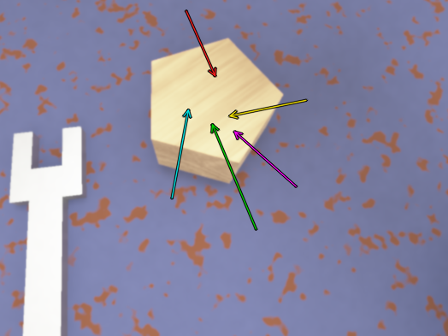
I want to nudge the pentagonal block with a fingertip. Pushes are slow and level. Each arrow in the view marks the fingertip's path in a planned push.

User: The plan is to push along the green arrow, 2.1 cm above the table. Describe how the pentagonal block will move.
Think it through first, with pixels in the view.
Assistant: The push goes from (256, 229) to (212, 124).
In the view, it goes mostly up.
The center of mass is at (208, 114).
The push's line passes through the center of mass.
Pushing up, through the center of mass, slides it with almost no turn.
Answer: It slides along with almost no turn.
